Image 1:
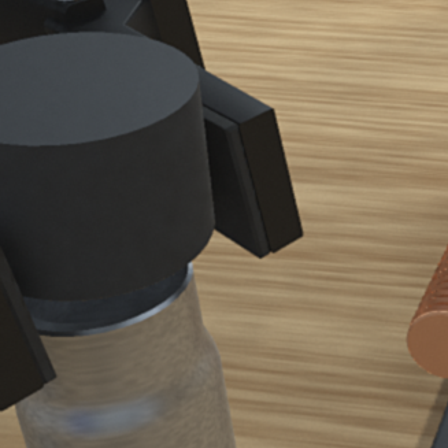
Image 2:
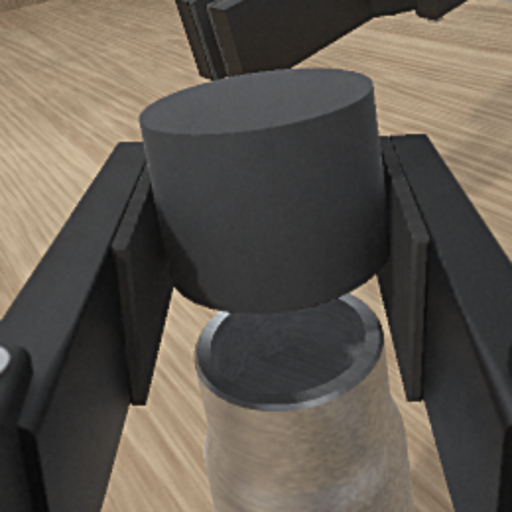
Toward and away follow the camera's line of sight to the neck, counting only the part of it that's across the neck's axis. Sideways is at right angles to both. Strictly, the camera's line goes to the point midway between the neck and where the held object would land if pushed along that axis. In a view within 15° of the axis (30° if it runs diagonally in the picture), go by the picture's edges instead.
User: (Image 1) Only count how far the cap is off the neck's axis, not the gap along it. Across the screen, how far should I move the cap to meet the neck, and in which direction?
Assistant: 1.5 mm to the left
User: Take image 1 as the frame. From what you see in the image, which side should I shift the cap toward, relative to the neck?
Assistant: The left
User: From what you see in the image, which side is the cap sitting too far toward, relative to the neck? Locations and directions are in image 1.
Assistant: The right
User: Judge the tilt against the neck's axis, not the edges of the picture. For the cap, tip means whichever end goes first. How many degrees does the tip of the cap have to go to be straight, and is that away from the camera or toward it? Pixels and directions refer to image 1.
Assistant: 5°, toward the camera
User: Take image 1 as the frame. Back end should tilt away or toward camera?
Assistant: away
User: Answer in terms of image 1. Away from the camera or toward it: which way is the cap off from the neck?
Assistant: toward
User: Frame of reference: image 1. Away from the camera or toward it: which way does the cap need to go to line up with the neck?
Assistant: away
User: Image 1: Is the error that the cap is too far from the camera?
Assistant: No
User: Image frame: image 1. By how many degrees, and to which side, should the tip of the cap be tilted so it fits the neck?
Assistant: 2° to the right
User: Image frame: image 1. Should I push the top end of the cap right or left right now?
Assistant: Left
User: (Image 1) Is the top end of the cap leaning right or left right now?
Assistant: Right
